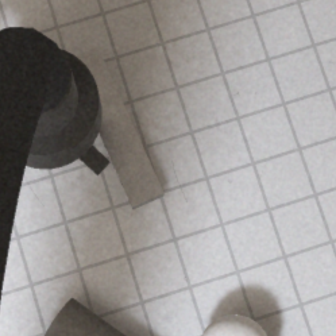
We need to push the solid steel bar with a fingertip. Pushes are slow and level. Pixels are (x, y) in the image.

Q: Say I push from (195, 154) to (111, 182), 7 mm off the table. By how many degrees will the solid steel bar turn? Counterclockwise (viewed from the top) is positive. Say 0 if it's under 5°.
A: -34
